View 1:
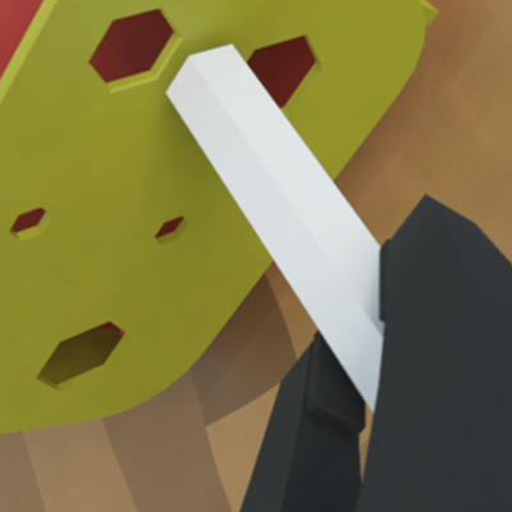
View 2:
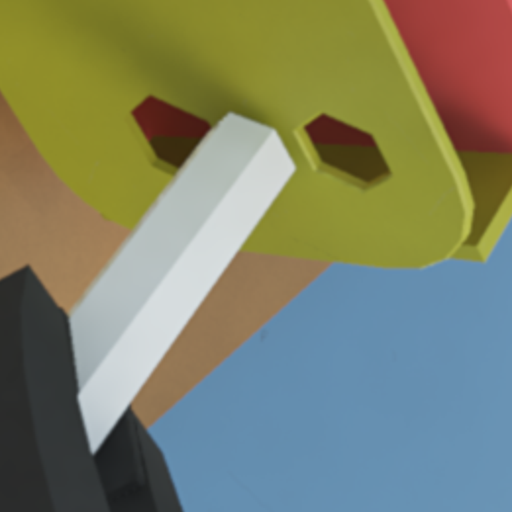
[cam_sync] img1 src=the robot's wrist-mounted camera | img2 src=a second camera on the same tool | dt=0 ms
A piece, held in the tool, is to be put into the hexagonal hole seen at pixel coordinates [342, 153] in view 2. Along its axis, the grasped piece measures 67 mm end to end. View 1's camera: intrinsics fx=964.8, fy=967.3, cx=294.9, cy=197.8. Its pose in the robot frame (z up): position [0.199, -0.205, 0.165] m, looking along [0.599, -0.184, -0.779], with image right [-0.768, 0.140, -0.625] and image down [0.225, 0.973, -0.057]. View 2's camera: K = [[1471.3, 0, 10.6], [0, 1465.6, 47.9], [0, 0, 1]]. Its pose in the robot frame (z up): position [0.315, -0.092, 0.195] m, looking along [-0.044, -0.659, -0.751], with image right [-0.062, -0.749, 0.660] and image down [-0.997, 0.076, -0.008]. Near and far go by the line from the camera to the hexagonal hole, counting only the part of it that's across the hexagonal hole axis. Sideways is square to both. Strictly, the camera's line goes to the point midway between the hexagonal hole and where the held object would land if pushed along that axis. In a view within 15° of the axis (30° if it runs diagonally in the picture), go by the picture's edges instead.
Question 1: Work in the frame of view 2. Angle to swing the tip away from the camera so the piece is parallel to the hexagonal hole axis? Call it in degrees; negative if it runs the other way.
-4

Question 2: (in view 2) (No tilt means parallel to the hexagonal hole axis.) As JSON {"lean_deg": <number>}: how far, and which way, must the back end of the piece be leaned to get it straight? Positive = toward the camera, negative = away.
{"lean_deg": -4}

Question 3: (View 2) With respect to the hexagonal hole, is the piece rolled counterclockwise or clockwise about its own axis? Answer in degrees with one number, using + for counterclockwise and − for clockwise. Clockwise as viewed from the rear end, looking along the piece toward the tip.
3

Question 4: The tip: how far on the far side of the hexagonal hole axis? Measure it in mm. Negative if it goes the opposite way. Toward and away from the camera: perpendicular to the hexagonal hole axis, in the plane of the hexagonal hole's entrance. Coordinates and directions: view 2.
9.5

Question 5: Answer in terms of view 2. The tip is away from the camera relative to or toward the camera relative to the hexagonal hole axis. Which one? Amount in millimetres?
Away, 9.5 mm

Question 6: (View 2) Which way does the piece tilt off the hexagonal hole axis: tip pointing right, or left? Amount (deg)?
0 deg
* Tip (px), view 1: (208, 80)
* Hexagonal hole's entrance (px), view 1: (136, 51)
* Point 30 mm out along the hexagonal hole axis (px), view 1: (253, 199)
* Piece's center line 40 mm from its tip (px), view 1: (349, 285)
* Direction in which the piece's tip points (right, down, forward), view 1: [-0.49, -0.70, 0.52]
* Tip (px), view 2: (251, 150)
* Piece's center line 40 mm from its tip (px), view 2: (98, 355)
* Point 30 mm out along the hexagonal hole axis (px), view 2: (228, 317)
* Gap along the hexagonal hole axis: 1.6 mm
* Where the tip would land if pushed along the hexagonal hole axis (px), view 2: (256, 142)
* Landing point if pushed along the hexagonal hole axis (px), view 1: (202, 73)

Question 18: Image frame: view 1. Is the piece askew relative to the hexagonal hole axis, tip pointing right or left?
Right

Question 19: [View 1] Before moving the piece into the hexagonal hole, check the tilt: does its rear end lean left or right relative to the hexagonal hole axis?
Left

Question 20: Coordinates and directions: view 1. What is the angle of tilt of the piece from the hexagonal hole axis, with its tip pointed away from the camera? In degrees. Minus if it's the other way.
2

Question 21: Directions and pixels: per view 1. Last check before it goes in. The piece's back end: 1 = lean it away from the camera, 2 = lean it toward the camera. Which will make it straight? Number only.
1
